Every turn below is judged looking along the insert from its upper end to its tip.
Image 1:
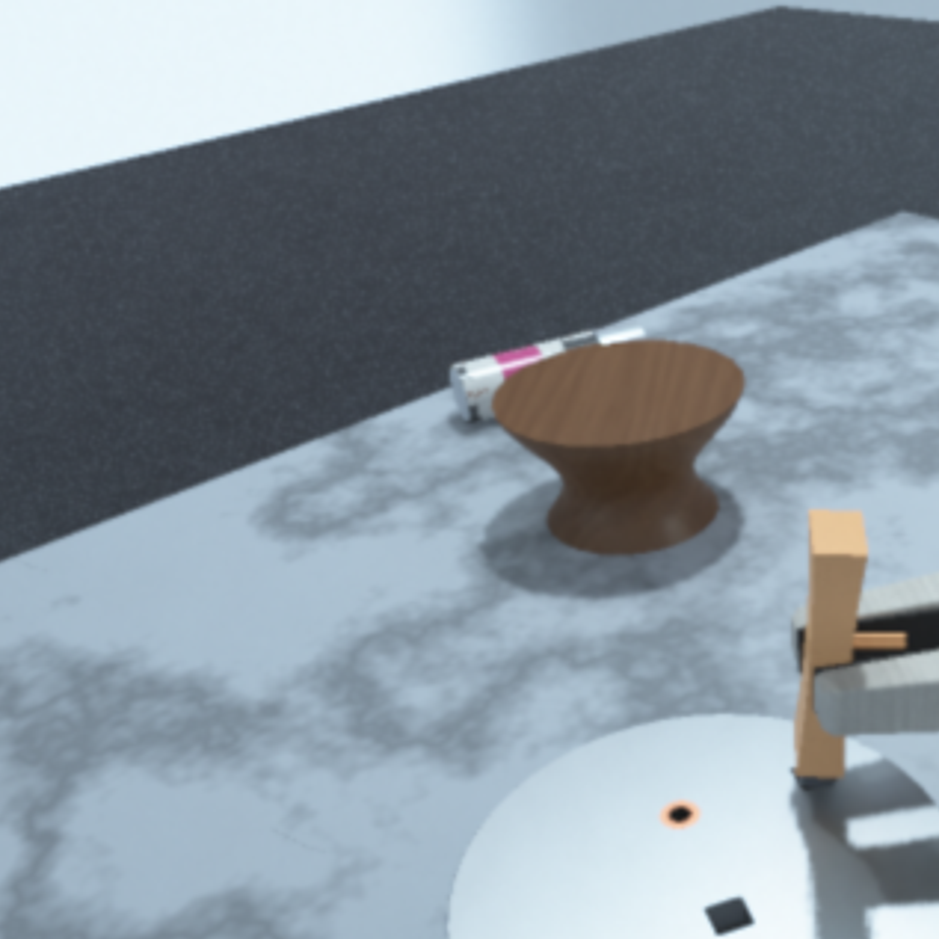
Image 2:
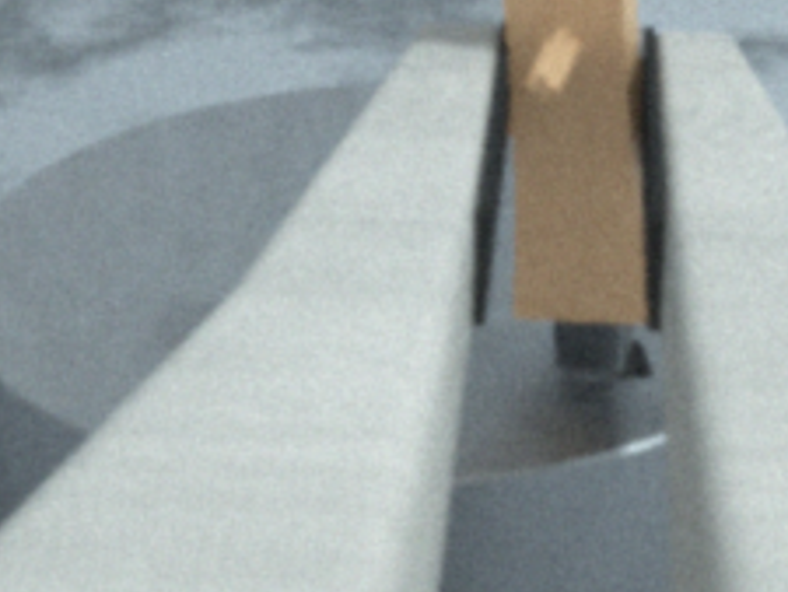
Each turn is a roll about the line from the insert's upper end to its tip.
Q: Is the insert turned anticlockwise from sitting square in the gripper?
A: No
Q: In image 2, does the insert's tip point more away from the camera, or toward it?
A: Away
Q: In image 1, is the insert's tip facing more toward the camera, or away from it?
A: Away
